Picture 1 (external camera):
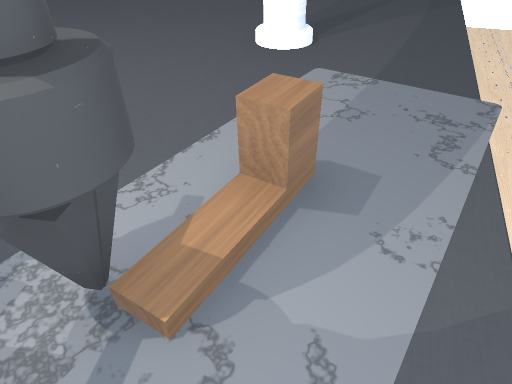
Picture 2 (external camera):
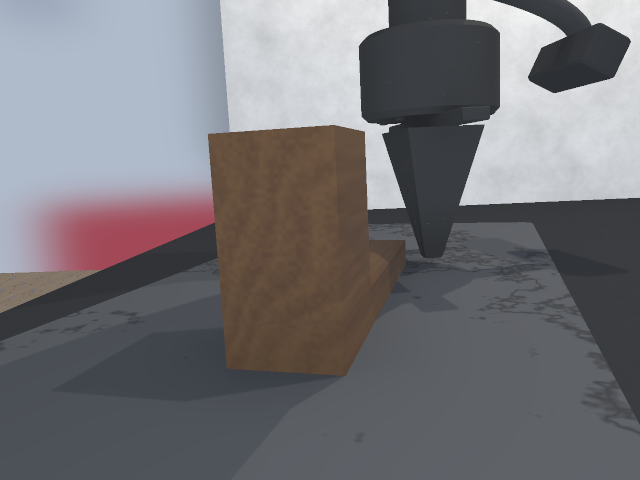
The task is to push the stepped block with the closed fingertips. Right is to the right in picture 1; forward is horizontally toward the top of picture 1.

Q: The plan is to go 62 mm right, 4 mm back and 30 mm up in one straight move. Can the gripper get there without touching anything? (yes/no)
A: no
